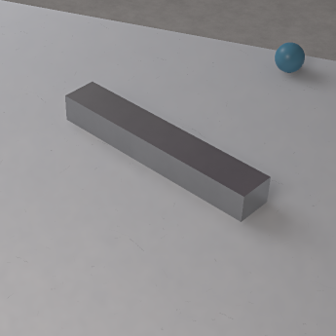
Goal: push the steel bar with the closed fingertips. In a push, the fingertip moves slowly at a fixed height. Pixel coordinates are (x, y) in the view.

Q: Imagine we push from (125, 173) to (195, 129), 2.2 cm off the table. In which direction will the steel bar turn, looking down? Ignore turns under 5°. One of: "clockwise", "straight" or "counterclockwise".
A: counterclockwise
